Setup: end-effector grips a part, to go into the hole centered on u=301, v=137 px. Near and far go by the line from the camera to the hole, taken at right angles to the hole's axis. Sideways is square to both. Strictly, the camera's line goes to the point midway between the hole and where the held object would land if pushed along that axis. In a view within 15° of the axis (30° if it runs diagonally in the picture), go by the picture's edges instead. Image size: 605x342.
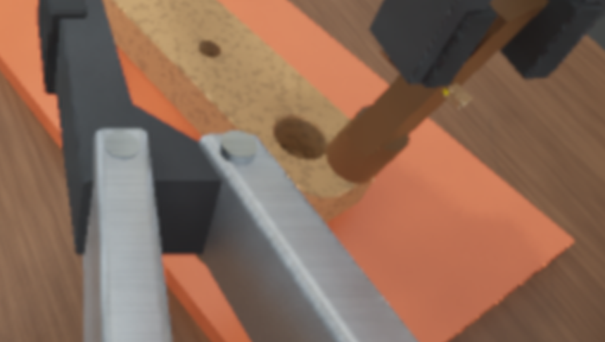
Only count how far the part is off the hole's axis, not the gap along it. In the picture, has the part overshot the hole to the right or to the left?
It has overshot to the right.
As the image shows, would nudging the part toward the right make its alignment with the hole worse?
Yes
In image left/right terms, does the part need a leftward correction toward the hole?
Yes
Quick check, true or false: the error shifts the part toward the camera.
True
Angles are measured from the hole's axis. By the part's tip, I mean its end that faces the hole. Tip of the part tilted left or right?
Left
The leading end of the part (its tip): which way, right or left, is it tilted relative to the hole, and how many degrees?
Left, 8°
